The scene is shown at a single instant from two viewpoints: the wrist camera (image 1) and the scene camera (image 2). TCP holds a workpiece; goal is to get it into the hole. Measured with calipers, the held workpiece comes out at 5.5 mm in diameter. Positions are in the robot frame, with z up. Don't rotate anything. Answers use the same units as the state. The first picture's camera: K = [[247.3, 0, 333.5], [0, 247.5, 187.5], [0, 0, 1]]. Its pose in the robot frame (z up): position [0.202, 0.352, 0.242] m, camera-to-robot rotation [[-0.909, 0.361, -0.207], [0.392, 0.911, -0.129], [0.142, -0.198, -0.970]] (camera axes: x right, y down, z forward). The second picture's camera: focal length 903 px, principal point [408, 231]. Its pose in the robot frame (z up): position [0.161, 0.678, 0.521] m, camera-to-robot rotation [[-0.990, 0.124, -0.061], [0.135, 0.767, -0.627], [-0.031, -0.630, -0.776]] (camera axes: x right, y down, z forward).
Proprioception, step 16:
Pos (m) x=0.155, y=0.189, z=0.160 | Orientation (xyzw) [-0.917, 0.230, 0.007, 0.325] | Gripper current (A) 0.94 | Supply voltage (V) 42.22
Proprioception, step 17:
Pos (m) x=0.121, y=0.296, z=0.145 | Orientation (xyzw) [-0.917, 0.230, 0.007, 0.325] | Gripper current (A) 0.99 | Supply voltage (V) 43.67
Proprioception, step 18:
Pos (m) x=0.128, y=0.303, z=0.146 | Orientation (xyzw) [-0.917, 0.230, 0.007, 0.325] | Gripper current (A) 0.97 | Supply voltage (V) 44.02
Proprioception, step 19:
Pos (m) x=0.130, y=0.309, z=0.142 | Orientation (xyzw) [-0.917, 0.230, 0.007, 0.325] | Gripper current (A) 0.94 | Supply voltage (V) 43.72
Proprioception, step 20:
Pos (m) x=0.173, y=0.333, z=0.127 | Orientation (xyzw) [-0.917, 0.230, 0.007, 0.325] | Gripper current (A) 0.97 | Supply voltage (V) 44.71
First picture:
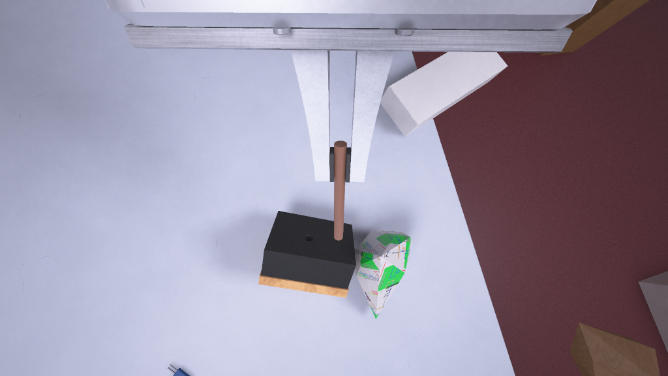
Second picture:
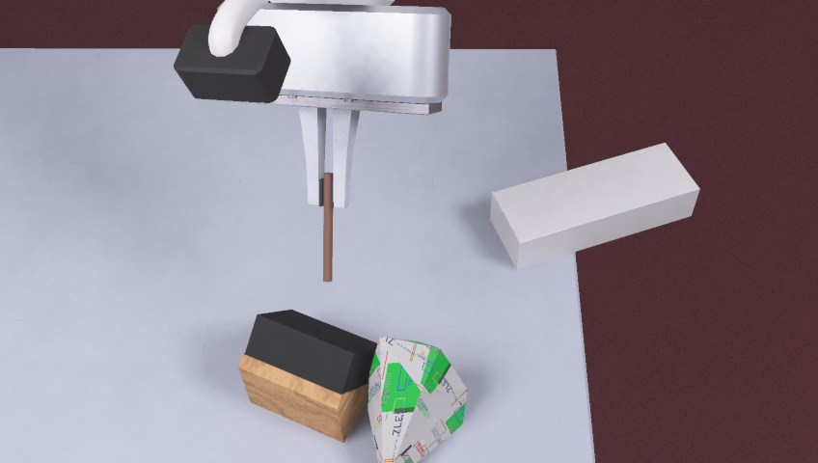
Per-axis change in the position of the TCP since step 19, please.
x=0.043, y=0.024, z=-0.015
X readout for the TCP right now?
0.173
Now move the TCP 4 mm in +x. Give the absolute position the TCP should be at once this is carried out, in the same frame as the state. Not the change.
x=0.177, y=0.333, z=0.127
